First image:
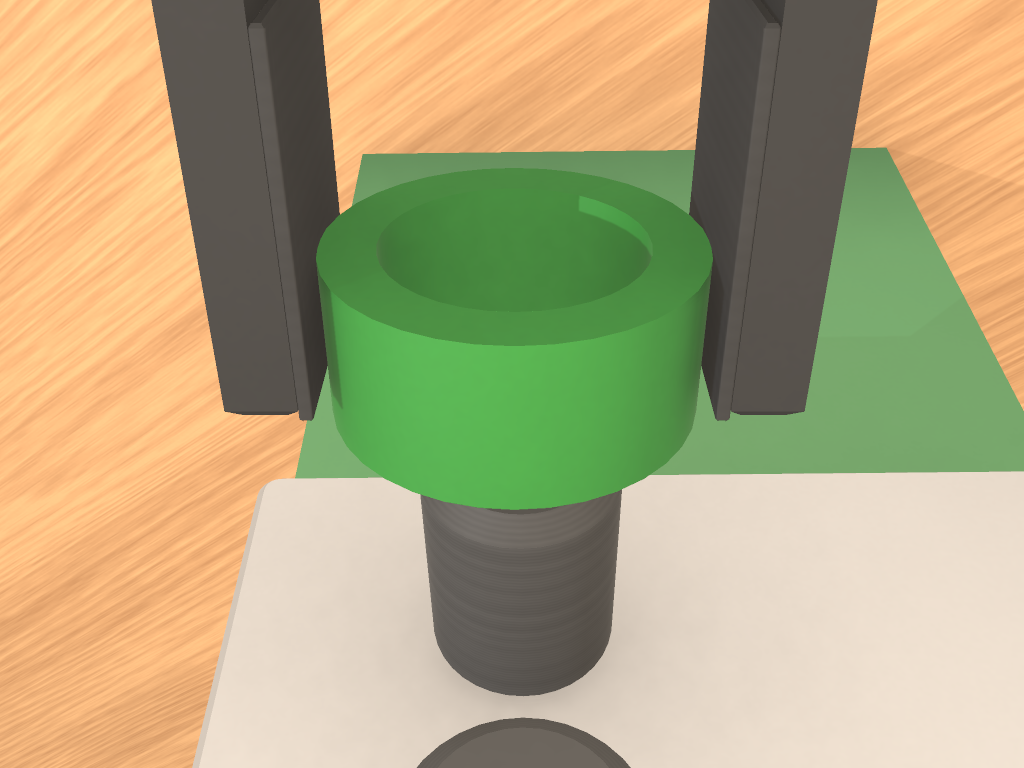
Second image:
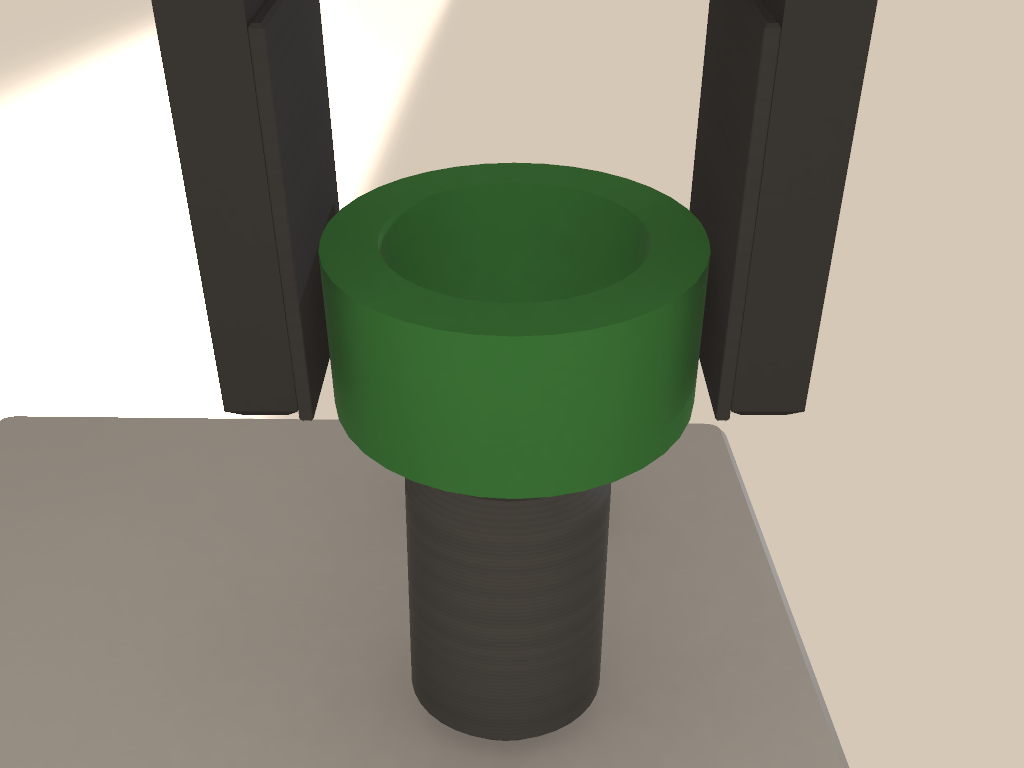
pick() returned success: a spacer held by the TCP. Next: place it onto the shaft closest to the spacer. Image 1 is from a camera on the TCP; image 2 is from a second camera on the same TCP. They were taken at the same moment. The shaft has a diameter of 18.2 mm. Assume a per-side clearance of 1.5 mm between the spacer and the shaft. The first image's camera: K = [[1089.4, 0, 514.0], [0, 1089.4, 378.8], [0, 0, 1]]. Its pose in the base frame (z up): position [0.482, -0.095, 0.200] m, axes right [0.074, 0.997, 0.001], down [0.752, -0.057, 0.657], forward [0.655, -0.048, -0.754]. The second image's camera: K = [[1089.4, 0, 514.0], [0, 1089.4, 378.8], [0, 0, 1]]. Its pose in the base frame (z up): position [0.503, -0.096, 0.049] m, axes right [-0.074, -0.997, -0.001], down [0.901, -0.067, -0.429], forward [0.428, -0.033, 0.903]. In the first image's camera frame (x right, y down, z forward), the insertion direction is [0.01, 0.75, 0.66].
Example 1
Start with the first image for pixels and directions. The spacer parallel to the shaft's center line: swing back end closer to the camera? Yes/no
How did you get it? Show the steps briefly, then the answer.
Leading end at (514, 395)
10 mm back along its center line: (514, 290)
If it were straight, that would be at (512, 299)
The difference has a component of 10.4 px farther from the camera
At about 7.66 px/mm, that's 10.4 / 7.66 = 1.4 mm
Its back end leans asin(1.4 / 10) = 8° that way, so its leading end points closer to the camera
Answer: yes

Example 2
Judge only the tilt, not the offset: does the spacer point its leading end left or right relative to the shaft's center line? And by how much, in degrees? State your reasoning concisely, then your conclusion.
Leading end at (514, 395)
10 mm back along its center line: (514, 290)
If it were straight, that would be at (512, 299)
The difference has a component of 1.8 px right
At about 12.81 px/mm, that's 1.8 / 12.81 = 0.1 mm
Its back end leans asin(0.1 / 10) = 1° that way, so its leading end points left
Answer: left, 1°
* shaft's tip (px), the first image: (520, 454)
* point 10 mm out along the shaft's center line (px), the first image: (519, 367)
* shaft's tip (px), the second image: (508, 458)
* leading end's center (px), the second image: (514, 387)
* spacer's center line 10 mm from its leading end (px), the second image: (514, 283)
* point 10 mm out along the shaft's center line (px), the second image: (509, 353)
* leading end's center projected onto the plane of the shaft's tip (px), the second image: (513, 458)
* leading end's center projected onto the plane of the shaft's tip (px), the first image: (515, 454)
